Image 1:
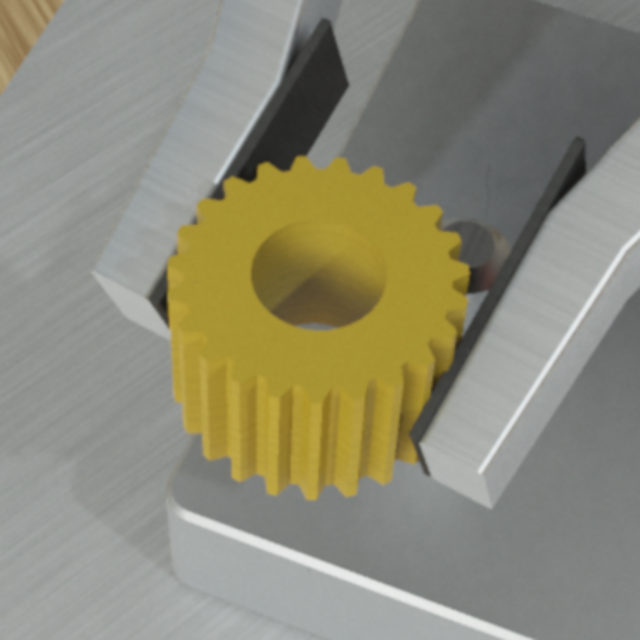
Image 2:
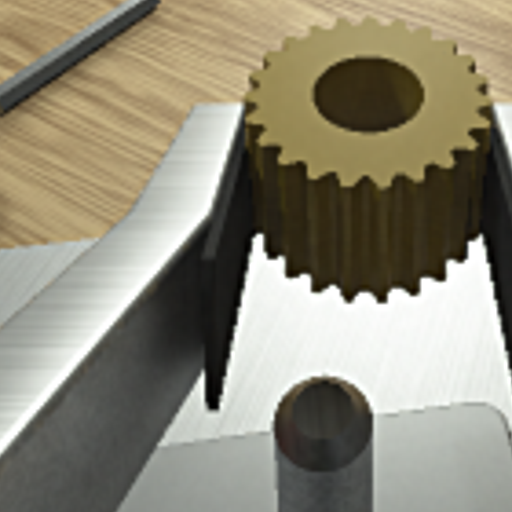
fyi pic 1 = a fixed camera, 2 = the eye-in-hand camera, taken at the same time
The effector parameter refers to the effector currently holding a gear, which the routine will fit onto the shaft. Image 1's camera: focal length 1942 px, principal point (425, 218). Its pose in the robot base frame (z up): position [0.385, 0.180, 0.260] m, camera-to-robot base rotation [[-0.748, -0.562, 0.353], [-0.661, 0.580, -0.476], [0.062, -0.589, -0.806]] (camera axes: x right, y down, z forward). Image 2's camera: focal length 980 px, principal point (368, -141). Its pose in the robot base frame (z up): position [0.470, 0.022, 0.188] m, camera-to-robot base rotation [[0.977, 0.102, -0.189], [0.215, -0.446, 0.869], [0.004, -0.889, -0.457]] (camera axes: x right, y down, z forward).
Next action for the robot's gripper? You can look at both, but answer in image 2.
Move the gear 5 mm left and 24 mm towards the camera. Then push it straight on.
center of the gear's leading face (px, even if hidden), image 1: (314, 376)
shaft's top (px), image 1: (465, 244)
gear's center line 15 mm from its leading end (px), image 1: (318, 288)
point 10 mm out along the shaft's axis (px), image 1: (473, 187)
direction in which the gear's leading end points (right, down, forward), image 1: [-0.07, 0.60, 0.79]
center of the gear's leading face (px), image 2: (367, 203)
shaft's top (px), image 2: (322, 409)
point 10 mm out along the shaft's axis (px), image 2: (321, 342)
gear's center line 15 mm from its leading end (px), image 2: (368, 108)
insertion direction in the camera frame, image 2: [0.00, 0.89, 0.46]
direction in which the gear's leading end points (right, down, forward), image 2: [0.00, 0.88, 0.48]
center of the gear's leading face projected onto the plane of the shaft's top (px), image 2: (367, 221)
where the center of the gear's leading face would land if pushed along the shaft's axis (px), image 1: (313, 391)
